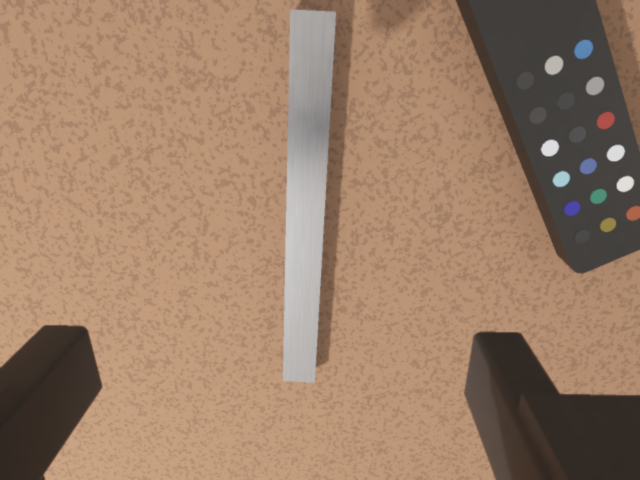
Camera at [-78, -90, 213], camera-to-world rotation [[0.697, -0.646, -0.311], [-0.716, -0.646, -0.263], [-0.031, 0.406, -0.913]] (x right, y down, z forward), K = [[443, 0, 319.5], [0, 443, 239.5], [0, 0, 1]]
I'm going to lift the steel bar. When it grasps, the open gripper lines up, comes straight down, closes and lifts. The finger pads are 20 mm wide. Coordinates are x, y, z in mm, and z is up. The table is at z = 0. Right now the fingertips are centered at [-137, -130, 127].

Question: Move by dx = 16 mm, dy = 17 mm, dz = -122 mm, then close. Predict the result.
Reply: It's held firmly, and lifts cleanly.
